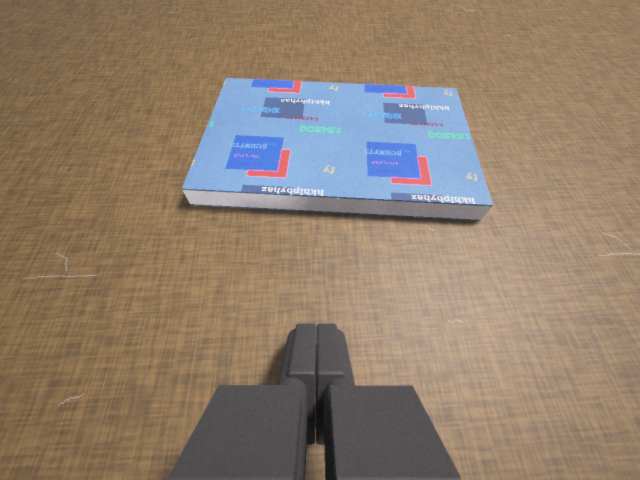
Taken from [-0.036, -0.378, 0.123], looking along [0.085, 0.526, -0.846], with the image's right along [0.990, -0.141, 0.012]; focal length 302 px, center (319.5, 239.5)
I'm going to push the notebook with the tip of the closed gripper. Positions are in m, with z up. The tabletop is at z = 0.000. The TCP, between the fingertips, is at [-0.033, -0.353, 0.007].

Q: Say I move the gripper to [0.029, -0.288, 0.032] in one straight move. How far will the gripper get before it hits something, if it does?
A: All the way
